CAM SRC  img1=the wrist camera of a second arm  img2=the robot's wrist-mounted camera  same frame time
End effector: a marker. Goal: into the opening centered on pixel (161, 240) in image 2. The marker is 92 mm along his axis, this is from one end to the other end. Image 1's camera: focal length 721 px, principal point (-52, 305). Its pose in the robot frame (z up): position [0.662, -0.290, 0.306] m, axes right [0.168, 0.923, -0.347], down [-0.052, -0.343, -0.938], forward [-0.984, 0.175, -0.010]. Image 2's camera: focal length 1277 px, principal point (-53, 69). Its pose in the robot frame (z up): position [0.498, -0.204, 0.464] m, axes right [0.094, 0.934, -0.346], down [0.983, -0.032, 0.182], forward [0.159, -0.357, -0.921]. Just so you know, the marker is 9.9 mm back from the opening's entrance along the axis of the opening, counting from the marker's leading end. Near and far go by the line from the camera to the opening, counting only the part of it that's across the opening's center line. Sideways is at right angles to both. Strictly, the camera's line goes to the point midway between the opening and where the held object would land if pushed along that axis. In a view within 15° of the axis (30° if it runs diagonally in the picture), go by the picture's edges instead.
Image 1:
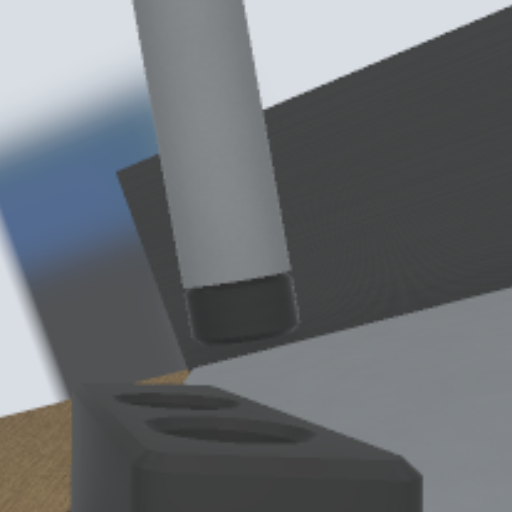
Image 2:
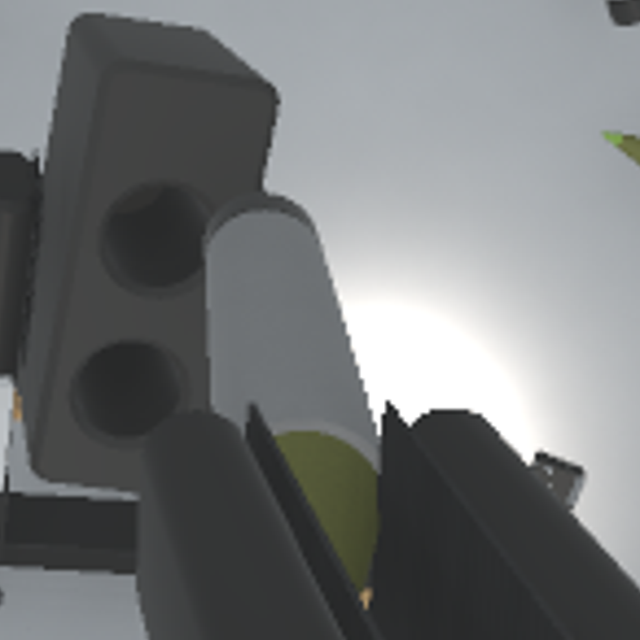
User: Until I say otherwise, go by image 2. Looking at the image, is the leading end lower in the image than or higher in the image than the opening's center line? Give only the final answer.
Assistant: higher
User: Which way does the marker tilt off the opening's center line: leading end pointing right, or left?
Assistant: right
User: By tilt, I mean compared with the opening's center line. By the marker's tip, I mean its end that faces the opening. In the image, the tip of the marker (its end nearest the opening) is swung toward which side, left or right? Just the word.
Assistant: right
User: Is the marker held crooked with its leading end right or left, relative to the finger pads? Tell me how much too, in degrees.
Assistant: right, 11°
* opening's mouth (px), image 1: (175, 400)
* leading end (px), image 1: (245, 336)
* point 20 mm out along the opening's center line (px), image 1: (177, 269)
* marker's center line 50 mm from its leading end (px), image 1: (190, 24)
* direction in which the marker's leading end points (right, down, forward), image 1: [0.18, 0.98, 0.01]
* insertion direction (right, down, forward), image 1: [-0.02, 1.00, 0.00]
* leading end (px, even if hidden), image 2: (260, 243)
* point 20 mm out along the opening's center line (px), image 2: (187, 289)
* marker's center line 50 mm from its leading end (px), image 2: (288, 400)
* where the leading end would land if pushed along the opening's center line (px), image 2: (244, 221)
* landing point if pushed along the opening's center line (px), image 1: (244, 398)
